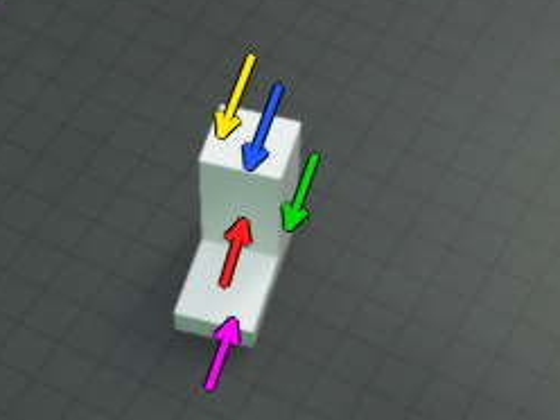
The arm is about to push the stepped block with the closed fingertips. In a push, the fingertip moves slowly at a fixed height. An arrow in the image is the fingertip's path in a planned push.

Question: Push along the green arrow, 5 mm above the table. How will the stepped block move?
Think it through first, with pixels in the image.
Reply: The push goes from [314, 156] to [289, 226].
In the image, it goes mostly down.
The center of mass is at [245, 210]. Projected to the push's height, it's at [245, 242].
The push's line passes right of the center of mass.
Pushing down, right of the center of mass, turns it clockwise.
Answer: It slides, and turns clockwise by about 15° (seen from above).
